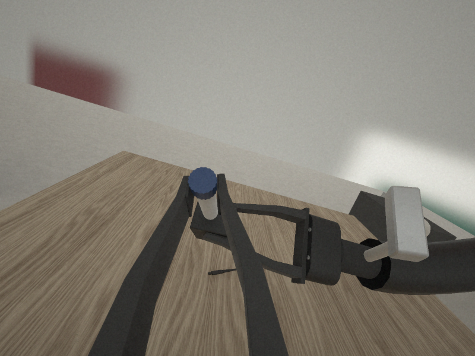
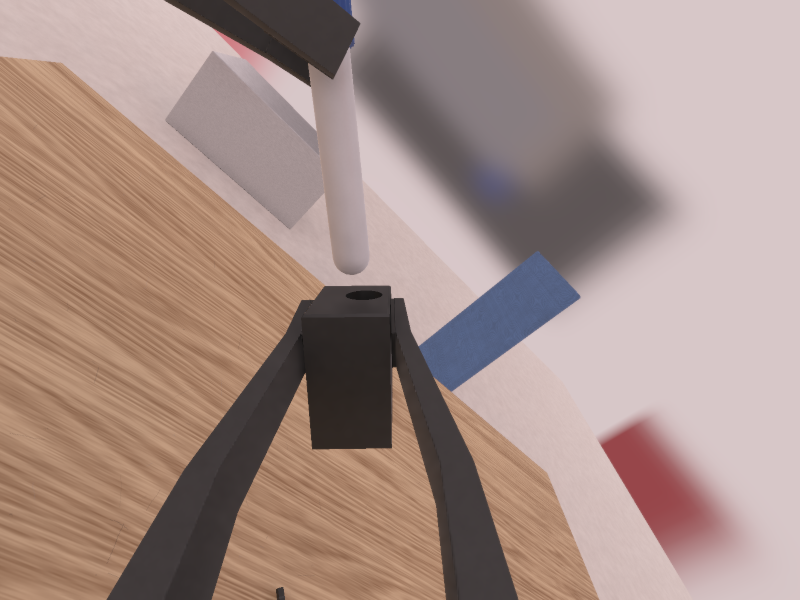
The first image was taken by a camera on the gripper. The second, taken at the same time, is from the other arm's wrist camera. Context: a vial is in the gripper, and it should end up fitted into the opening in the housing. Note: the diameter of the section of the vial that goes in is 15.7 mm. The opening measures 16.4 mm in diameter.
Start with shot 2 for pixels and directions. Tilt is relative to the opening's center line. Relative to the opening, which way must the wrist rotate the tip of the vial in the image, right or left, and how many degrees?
Left, 4 degrees

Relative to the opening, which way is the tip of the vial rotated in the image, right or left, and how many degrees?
Right, 4 degrees

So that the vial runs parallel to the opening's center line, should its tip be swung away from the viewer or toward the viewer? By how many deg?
2° toward

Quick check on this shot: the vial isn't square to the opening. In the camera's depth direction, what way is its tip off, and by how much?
Away from the camera, 2°
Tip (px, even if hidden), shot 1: [210, 213]
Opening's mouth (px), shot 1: [211, 212]
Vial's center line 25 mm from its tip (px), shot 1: [209, 208]
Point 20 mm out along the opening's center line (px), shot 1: [209, 206]
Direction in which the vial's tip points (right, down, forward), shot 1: [-0.05, 0.37, 0.93]
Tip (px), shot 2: [353, 274]
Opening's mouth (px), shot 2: [364, 295]
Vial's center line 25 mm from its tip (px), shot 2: [346, 215]
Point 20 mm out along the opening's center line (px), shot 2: [362, 250]
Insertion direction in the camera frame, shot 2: [0.01, 0.96, 0.28]
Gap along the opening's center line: 10 mm
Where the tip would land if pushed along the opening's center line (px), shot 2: [354, 296]
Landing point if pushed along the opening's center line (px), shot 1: [211, 216]

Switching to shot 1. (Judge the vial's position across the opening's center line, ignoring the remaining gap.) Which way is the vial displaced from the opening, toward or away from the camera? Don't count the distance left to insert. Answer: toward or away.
toward
